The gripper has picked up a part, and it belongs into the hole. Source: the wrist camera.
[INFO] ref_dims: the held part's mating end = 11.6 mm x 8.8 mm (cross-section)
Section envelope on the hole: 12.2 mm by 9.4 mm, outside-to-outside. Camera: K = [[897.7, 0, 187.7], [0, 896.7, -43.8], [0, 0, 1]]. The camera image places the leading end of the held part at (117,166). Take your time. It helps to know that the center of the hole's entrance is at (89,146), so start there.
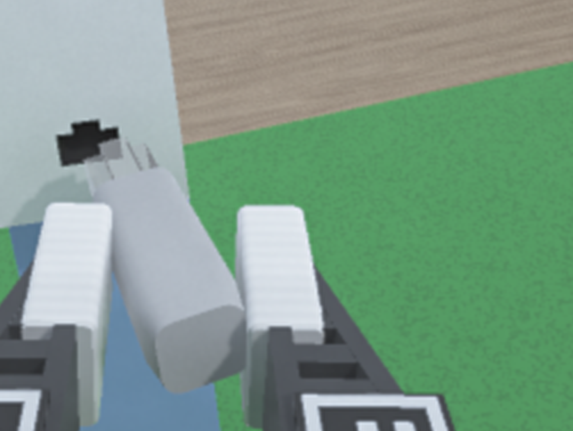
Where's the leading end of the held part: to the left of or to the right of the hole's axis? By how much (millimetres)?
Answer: right, 5.3 mm
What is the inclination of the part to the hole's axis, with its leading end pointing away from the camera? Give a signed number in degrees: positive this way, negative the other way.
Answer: +6.6
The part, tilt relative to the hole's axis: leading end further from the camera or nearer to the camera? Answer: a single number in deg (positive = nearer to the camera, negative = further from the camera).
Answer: -6.6
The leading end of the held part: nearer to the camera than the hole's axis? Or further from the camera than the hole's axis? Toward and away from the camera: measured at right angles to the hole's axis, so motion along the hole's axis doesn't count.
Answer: nearer
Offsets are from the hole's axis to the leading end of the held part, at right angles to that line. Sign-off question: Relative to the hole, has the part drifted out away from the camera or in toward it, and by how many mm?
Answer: In toward the camera, 1.8 mm
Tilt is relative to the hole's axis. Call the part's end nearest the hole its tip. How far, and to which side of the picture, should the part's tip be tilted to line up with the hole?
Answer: 11.2° to the right
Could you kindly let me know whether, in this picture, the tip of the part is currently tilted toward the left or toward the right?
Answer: The tip is tilted toward the left.
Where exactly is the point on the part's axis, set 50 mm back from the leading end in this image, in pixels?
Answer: (196,333)
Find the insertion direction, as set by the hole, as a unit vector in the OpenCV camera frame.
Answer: [-0.09, -0.34, 0.94]
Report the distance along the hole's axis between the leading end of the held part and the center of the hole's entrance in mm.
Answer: 9.8 mm
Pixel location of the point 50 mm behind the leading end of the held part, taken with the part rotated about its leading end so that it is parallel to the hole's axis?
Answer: (122,377)
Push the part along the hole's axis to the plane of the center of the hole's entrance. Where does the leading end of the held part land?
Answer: (116,138)
